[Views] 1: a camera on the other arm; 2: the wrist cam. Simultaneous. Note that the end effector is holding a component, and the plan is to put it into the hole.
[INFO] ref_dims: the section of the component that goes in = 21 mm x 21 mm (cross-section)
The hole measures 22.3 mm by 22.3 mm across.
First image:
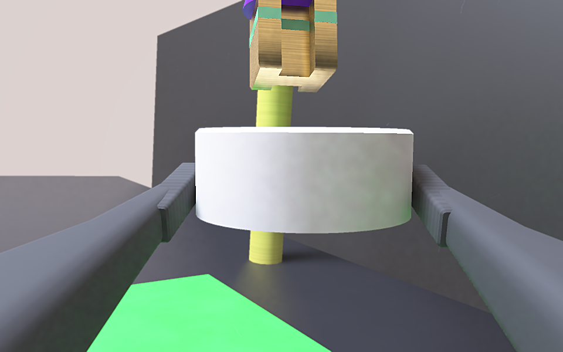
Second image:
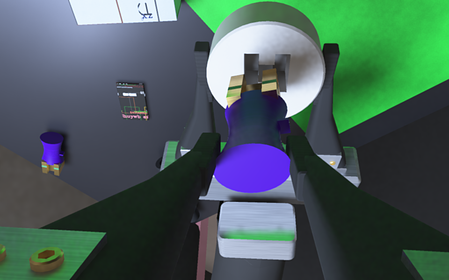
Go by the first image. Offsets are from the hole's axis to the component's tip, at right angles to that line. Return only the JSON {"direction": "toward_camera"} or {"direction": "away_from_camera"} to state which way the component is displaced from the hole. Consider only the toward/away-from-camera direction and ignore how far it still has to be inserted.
{"direction": "toward_camera"}
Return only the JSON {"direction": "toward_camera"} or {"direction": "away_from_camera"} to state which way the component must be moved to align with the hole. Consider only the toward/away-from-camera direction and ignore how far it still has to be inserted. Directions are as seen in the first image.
{"direction": "away_from_camera"}
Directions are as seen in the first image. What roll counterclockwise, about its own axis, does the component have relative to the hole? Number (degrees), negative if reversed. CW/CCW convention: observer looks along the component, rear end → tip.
13
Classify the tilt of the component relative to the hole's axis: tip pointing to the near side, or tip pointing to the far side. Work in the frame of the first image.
near side
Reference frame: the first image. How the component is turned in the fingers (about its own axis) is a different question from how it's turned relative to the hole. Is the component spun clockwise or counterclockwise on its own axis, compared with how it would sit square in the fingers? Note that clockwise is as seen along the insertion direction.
counterclockwise
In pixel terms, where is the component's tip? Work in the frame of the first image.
(290, 81)
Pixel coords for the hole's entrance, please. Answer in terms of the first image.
(304, 130)
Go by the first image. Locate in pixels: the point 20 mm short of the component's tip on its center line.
(290, 12)
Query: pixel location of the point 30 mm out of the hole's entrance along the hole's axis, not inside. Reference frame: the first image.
(305, 23)
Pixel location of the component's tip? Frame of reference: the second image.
(257, 91)
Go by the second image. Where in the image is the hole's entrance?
(266, 73)
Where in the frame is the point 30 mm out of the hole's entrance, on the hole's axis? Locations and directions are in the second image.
(266, 111)
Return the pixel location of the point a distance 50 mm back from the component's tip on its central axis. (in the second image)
(252, 152)
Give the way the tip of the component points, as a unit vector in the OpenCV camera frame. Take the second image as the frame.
[0.11, -0.55, 0.83]
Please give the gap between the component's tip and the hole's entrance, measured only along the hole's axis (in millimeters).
13.7 mm
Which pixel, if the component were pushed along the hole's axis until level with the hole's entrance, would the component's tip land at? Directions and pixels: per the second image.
(257, 75)
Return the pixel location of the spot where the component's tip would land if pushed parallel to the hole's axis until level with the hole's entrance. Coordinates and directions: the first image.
(290, 130)
